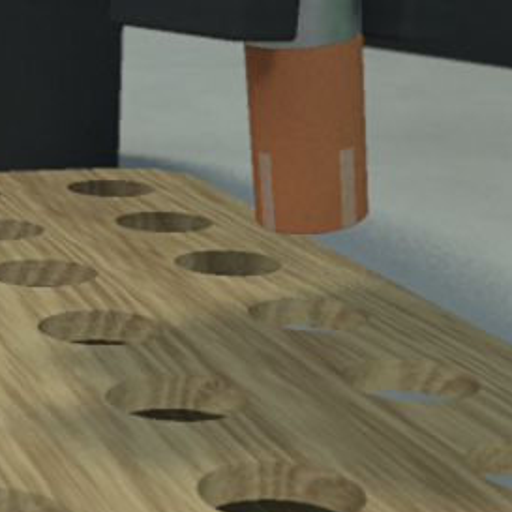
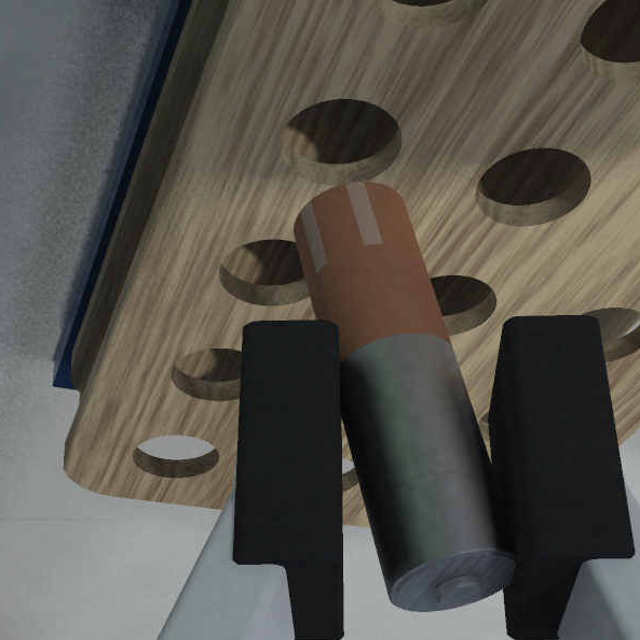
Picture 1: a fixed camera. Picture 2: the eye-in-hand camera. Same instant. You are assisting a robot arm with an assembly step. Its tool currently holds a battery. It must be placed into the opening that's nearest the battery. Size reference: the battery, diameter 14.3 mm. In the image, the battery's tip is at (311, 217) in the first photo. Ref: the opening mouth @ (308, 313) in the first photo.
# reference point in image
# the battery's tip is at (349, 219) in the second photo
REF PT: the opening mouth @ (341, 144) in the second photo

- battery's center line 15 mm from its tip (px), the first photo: (305, 101)
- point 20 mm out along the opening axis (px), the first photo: (319, 160)
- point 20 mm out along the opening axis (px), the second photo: (350, 264)
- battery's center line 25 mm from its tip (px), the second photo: (398, 384)
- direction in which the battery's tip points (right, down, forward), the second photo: [-0.22, -0.82, 0.53]
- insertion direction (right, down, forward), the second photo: [-0.06, -0.83, 0.55]
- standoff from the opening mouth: 12.6 mm
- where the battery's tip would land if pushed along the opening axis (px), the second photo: (343, 145)
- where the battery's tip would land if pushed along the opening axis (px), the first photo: (305, 313)
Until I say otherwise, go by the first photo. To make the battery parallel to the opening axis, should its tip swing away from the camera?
no
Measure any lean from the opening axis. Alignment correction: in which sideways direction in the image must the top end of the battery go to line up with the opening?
Right
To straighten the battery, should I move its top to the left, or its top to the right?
Top to the right
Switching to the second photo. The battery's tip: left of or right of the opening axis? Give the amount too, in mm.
0.3 mm right
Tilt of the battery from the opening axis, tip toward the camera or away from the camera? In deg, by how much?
1 degree toward
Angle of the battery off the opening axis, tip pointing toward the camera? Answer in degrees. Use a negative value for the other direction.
1
